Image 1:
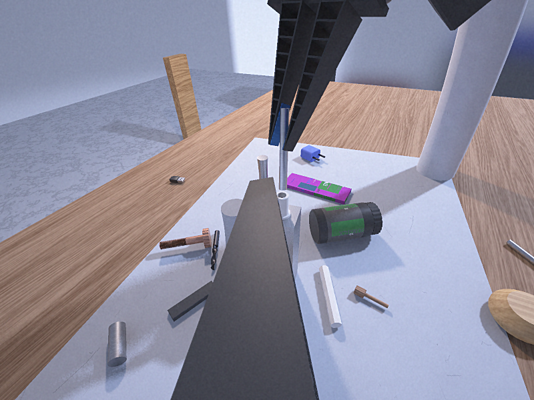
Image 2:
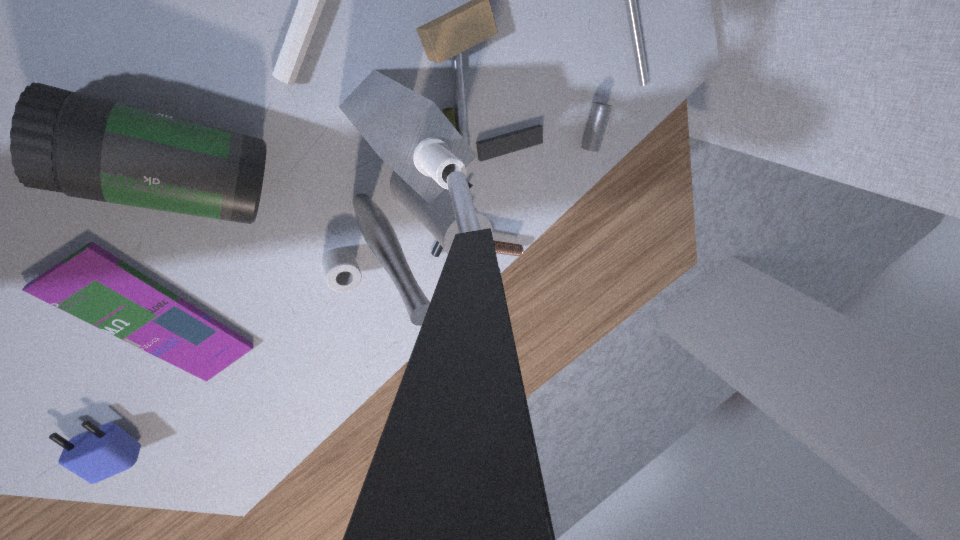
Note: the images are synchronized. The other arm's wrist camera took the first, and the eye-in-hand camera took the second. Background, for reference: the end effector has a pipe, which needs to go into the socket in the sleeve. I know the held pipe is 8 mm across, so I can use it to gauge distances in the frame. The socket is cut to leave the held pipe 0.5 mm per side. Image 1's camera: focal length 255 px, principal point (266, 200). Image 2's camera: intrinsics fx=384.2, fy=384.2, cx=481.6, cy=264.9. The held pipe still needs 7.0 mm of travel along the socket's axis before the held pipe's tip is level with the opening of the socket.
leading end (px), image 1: (282, 189)
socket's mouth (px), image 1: (281, 195)
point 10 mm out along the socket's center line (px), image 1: (281, 186)
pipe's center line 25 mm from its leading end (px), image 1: (283, 163)
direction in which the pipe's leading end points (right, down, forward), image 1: [-0.01, 0.96, 0.30]
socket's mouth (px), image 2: (451, 174)
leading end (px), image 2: (456, 179)
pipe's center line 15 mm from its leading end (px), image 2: (462, 203)
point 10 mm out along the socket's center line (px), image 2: (461, 182)
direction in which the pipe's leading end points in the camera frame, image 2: [-0.20, -0.76, 0.62]
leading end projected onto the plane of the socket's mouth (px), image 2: (449, 173)
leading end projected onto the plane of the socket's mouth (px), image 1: (282, 195)

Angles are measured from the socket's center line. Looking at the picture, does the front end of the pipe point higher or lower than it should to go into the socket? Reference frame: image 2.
higher

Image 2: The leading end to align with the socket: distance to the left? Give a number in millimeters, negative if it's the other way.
-0.8

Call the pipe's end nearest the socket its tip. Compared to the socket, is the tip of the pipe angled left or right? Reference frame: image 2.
Right.

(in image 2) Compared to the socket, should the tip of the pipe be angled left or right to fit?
Left.

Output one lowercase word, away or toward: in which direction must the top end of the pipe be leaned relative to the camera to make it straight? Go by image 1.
toward

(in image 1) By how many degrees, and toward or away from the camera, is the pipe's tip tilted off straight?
21 degrees, toward the camera.
